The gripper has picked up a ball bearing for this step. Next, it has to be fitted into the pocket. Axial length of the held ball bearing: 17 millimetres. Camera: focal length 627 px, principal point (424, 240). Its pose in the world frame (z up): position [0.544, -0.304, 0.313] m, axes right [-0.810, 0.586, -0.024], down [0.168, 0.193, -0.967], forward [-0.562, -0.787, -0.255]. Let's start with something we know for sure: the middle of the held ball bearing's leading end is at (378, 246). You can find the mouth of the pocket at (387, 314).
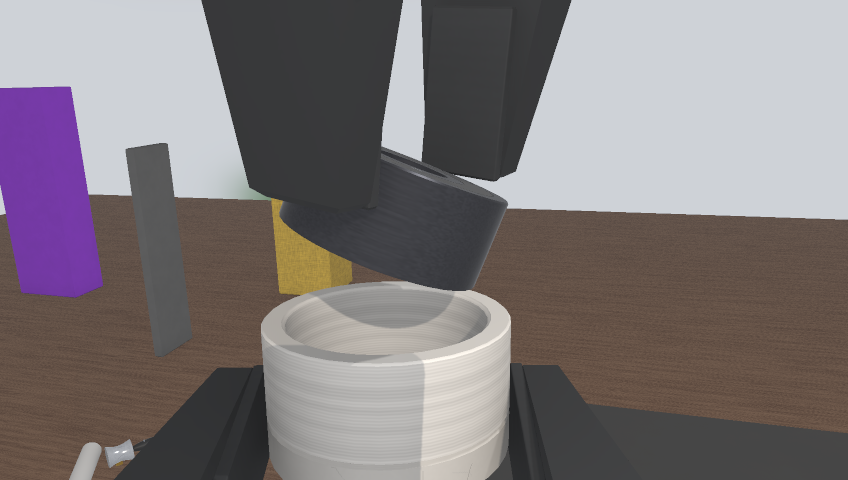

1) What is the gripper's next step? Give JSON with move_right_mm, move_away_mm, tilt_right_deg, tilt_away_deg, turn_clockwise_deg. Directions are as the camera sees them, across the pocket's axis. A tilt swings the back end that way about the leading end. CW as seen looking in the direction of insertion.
{"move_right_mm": 1.2, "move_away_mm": 2.3, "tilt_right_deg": -22, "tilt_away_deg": 0, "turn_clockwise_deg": 0}
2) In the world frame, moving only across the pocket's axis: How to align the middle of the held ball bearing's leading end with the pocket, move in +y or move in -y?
-y
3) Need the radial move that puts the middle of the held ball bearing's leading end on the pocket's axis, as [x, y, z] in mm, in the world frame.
[-2.3, -1.3, -0.1]
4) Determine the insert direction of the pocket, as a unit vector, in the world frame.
[0.04, 0.03, -1.00]
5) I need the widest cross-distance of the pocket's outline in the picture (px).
202 px
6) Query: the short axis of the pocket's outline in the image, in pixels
66 px
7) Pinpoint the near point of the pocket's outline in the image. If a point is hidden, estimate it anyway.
(388, 353)
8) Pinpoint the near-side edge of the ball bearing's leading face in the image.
(379, 272)
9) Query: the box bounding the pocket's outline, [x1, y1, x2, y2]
[285, 286, 487, 353]
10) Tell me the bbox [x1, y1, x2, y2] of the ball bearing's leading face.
[279, 207, 474, 291]
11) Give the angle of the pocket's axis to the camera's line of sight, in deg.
71 degrees
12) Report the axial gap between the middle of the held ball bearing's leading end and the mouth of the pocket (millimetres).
14.2 mm
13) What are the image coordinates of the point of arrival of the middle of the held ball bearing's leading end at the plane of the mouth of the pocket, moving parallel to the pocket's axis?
(380, 318)
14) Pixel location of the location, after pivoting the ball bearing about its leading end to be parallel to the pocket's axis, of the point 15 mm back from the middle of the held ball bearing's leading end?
(376, 165)
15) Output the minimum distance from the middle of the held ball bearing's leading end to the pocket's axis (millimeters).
2.6 mm
